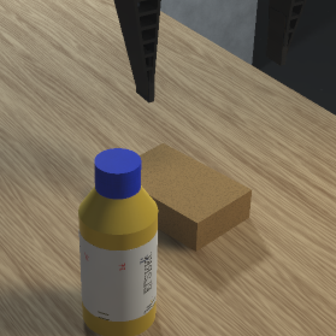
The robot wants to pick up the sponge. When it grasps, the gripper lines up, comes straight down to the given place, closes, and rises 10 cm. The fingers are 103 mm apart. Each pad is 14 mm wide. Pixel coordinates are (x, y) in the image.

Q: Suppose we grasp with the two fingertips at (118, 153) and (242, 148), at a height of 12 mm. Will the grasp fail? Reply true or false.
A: true
